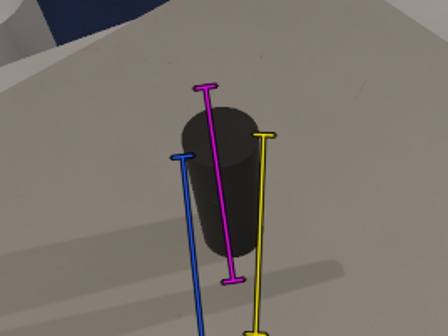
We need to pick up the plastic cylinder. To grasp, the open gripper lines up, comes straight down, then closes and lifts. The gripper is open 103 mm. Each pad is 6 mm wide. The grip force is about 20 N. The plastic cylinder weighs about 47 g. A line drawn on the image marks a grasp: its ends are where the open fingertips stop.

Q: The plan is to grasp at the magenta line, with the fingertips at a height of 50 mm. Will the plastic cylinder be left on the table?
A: No.
